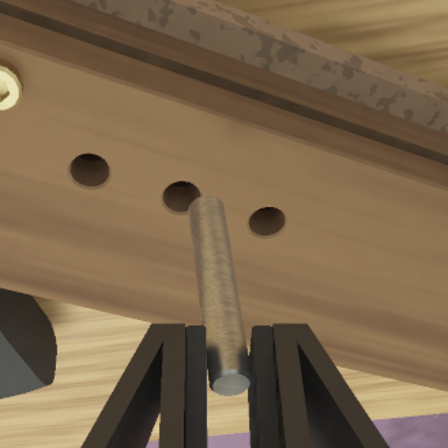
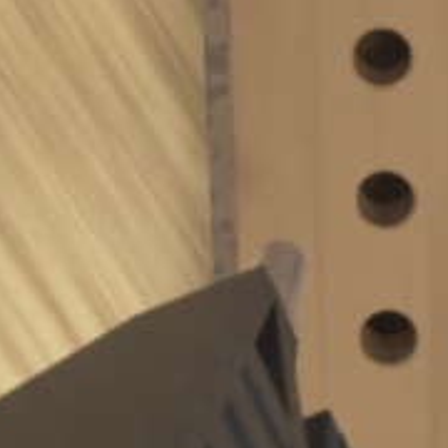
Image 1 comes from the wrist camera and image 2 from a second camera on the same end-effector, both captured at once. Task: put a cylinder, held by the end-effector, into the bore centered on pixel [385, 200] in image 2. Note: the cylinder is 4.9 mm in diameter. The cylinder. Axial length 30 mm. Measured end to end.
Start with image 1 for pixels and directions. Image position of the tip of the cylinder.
[206, 208]
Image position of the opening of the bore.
[181, 198]
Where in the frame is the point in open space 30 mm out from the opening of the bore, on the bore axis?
[187, 348]
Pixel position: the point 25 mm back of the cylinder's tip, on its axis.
[226, 352]
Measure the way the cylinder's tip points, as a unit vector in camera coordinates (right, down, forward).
[-0.07, -0.82, 0.57]
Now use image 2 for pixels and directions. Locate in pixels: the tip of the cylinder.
[279, 265]
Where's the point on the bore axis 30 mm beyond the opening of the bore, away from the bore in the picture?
[387, 353]
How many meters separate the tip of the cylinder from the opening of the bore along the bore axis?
0.0133 m
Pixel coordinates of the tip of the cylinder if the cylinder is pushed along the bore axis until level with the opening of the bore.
[290, 207]
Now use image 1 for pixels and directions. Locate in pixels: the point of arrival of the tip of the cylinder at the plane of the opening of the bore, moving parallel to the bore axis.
[201, 147]
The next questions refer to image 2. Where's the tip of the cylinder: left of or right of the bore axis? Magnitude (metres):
left, 0.0094 m
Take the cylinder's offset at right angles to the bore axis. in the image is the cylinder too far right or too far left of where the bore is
too far left
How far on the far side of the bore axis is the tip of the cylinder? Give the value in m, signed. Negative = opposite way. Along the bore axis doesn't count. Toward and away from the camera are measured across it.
0.0016
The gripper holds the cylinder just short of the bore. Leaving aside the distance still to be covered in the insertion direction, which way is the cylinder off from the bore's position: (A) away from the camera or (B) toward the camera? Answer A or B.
A
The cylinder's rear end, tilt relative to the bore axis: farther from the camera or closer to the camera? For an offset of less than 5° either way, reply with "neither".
neither
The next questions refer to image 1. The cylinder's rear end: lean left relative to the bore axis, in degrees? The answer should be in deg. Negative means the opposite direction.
-3
